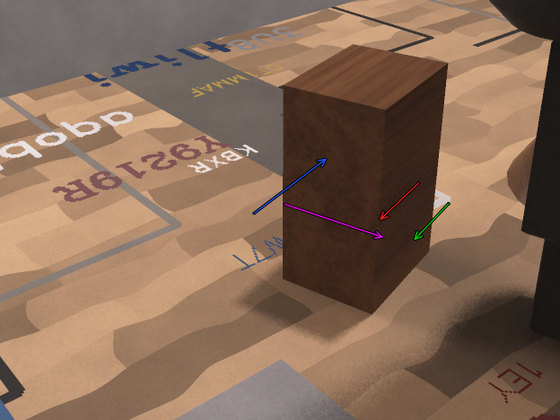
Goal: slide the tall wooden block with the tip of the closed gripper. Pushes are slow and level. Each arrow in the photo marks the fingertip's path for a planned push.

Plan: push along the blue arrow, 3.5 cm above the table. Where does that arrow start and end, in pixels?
From (253, 213) to (325, 159)

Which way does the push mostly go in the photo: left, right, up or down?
right

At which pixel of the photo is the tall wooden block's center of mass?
(362, 175)

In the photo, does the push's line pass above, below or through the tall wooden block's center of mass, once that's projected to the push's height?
Above it

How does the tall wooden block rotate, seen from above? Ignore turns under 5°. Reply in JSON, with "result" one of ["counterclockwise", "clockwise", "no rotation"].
{"result": "clockwise"}
